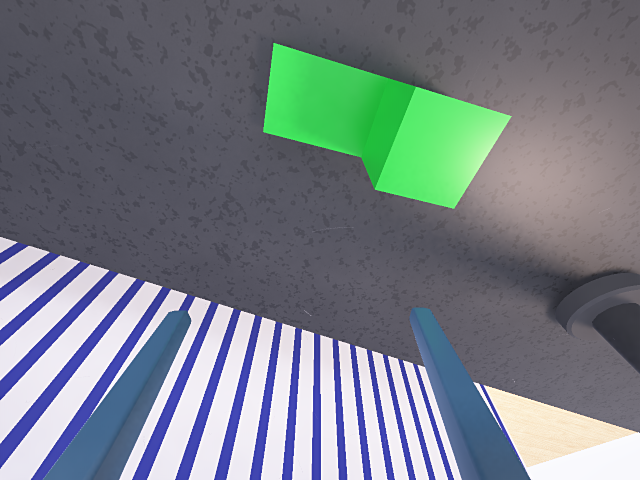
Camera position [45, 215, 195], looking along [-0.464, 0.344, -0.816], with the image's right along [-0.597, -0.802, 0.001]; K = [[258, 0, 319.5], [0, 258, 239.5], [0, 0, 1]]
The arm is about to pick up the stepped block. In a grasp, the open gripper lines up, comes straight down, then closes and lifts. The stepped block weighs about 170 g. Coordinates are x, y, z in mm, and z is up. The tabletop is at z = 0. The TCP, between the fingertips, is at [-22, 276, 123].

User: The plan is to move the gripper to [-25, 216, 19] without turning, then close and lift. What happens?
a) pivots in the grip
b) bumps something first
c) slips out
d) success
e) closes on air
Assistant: d
